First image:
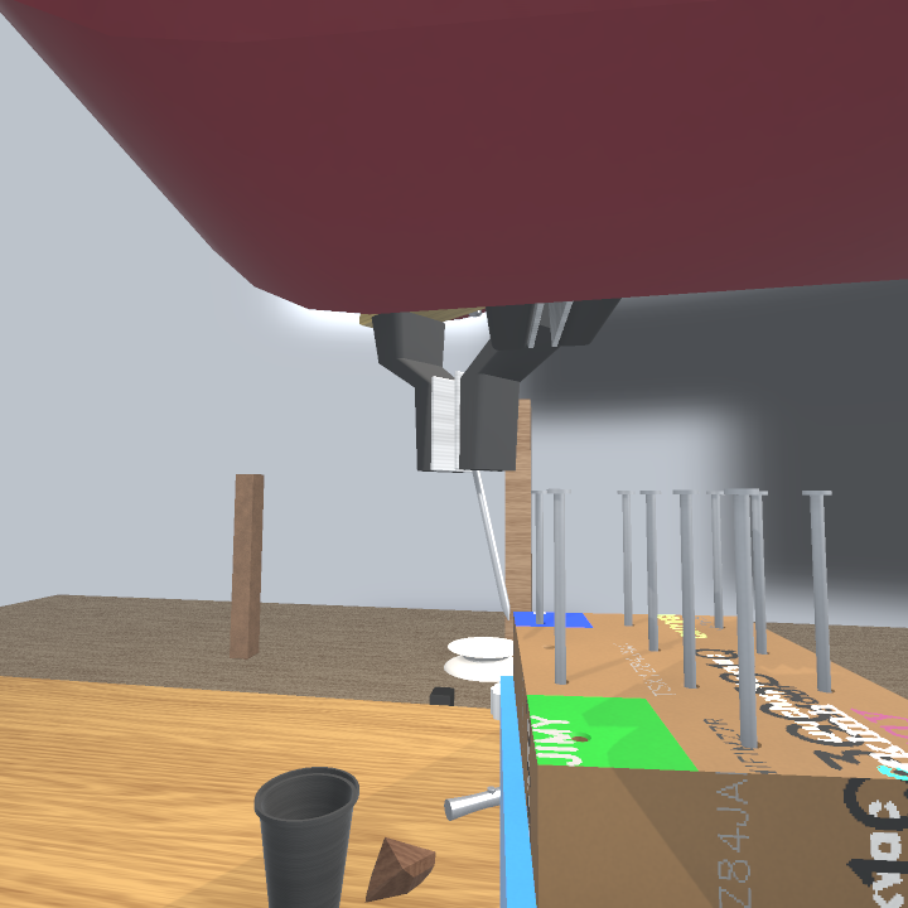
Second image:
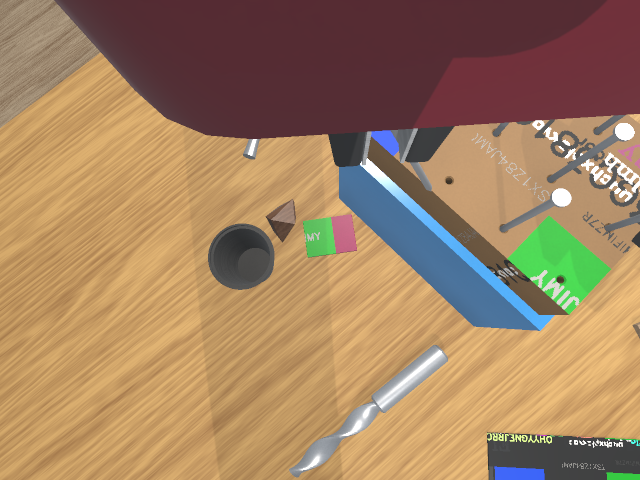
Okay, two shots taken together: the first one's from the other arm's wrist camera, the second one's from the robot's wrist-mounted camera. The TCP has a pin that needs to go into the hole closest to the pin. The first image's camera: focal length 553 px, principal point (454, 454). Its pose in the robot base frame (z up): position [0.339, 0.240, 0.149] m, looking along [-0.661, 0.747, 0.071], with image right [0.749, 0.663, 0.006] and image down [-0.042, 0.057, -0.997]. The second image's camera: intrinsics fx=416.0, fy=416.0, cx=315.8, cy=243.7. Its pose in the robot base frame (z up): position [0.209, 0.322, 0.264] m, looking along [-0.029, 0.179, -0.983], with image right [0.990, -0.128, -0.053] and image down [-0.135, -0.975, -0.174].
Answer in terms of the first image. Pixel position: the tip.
(508, 620)
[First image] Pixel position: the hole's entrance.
(548, 646)
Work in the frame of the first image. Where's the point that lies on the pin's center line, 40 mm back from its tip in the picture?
(479, 485)
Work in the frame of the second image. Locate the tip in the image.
(430, 190)
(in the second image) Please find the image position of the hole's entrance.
(449, 180)
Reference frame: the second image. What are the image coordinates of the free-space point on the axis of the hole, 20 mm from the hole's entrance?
(464, 161)
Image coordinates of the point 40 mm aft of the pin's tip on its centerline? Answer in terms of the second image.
(400, 139)
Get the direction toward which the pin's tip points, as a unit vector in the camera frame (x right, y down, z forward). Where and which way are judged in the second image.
[0.45, 0.26, 0.85]
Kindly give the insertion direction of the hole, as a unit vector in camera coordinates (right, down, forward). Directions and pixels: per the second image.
[0.05, 0.17, 0.98]
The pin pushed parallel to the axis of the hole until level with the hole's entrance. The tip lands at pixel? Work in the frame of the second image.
(427, 195)
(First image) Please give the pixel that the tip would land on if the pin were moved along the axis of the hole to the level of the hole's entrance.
(508, 644)
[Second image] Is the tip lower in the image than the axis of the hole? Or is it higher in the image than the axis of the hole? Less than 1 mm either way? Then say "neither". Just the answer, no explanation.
Lower
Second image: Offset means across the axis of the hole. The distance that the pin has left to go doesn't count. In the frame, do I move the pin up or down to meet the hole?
up
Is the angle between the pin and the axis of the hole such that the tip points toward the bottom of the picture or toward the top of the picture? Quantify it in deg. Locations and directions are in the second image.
Down, 6°
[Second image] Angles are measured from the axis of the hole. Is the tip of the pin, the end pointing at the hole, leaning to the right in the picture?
Yes
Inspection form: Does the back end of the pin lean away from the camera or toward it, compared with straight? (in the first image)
The back end leans 21° away from the camera.
